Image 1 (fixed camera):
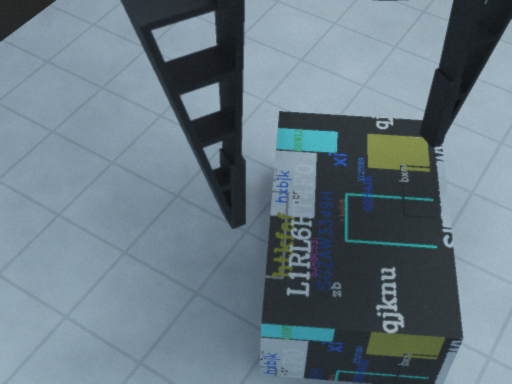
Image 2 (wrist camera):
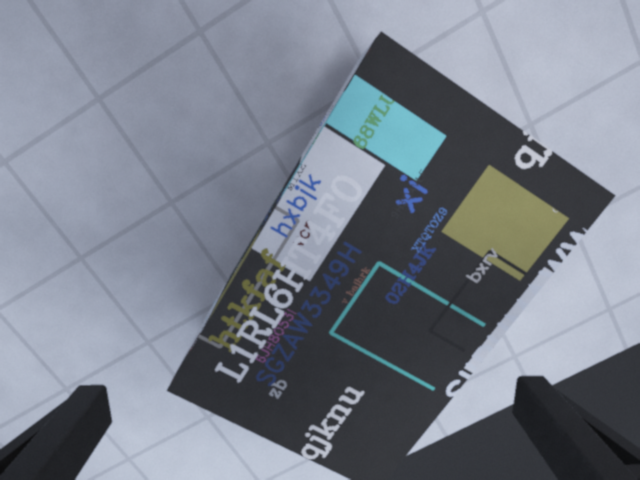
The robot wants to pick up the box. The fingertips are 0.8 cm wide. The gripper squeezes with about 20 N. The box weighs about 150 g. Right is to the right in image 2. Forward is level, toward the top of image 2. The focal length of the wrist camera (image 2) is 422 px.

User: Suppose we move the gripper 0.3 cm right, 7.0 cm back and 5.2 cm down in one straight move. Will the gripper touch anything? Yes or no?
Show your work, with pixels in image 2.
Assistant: Path of the gripper's tip: (313, 399) to (320, 464)
Height above the table: 9.4 cm to 4.2 cm
Nothing is in the way.
Answer: No

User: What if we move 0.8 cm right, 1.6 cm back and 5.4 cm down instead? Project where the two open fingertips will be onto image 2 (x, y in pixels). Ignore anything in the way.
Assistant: (204, 344) and (460, 339)
